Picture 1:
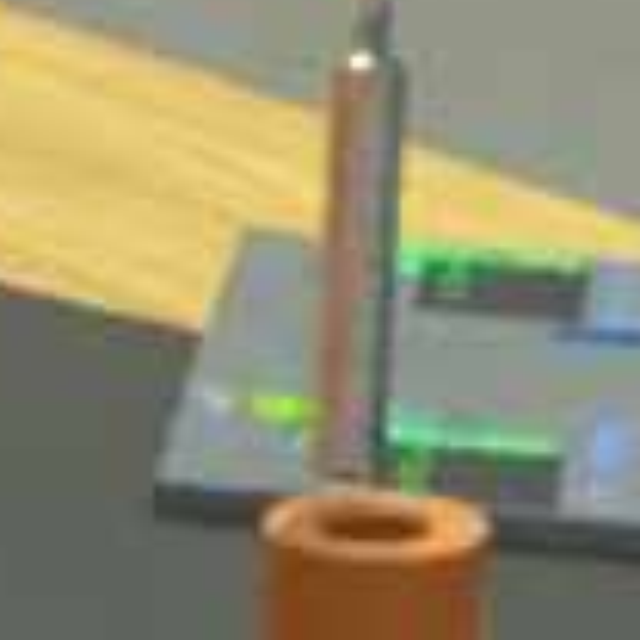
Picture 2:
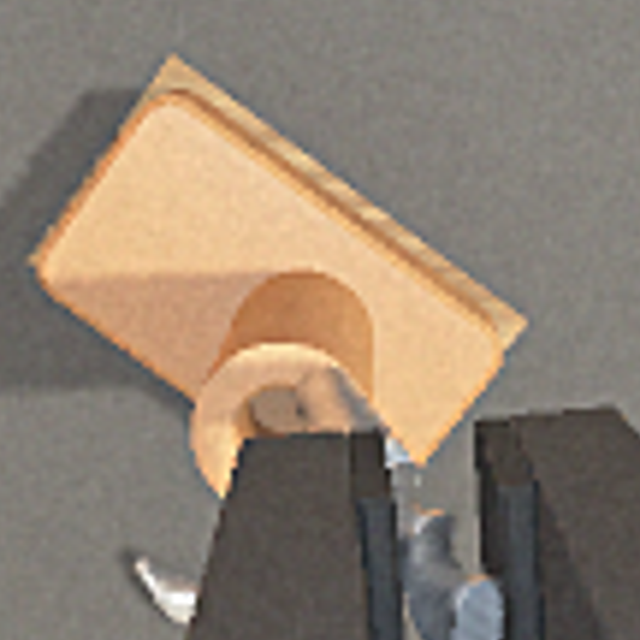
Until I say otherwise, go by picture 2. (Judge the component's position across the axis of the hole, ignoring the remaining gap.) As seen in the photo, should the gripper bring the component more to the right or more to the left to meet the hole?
It should bring it more to the left.
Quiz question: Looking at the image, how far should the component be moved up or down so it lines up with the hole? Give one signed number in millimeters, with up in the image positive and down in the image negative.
-4 mm
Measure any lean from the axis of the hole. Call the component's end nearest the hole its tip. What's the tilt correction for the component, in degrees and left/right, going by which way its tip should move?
8.5° right
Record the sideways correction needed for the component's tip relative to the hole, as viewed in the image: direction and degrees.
Right, 8.5°
